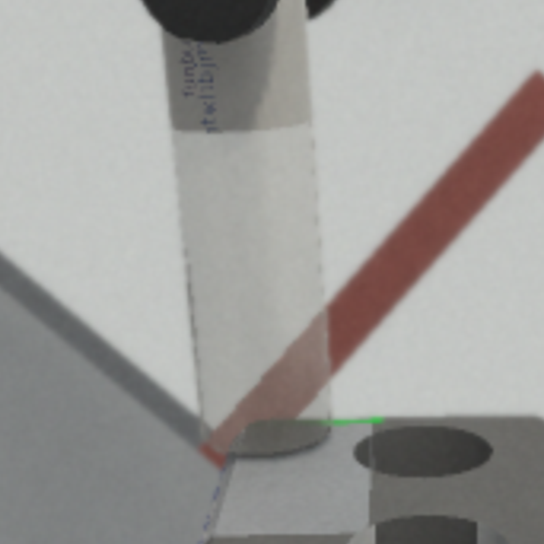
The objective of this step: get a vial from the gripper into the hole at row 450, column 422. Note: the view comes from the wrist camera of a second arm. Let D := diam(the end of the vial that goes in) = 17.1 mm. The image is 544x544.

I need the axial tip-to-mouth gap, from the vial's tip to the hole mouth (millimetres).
0.4
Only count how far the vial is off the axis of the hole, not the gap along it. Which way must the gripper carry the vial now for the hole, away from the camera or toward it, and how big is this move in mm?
Toward the camera, 6.1 mm.
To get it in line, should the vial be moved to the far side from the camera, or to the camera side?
To the camera side, 6.1 mm.
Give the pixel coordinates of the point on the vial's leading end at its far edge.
(270, 415)
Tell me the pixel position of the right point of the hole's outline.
(491, 447)
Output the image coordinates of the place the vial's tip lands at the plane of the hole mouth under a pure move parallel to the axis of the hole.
(268, 438)
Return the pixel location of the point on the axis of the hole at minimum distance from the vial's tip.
(422, 447)
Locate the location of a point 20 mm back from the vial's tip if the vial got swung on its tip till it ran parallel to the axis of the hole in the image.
(259, 288)
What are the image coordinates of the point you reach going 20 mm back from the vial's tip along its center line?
(255, 288)
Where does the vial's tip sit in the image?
(268, 436)
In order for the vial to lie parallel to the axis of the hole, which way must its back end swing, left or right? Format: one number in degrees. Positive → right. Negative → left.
1
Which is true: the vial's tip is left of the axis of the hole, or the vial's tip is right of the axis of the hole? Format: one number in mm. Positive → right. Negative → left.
-19.9
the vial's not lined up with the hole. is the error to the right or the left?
to the left
